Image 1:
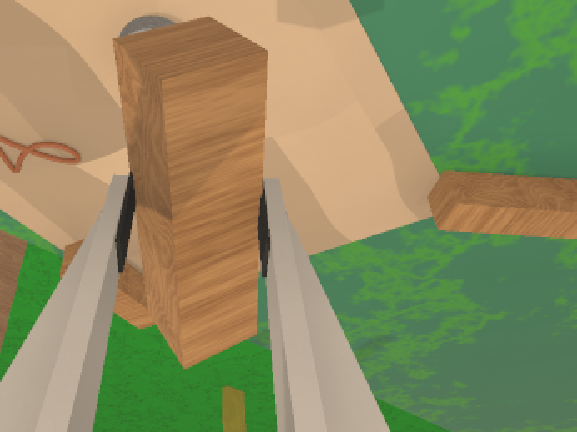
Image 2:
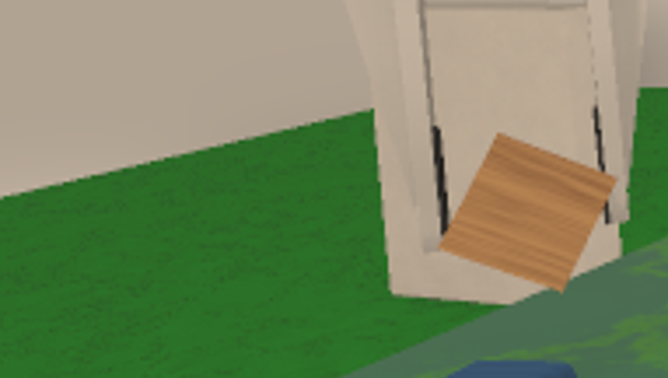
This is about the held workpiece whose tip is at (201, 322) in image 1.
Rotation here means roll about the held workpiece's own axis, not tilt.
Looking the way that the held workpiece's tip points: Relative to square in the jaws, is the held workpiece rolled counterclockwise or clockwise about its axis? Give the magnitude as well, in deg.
31° counterclockwise

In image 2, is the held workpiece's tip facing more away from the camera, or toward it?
Toward

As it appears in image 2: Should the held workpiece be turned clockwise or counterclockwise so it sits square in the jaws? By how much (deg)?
31° counterclockwise

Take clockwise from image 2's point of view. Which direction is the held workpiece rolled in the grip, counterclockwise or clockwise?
Clockwise
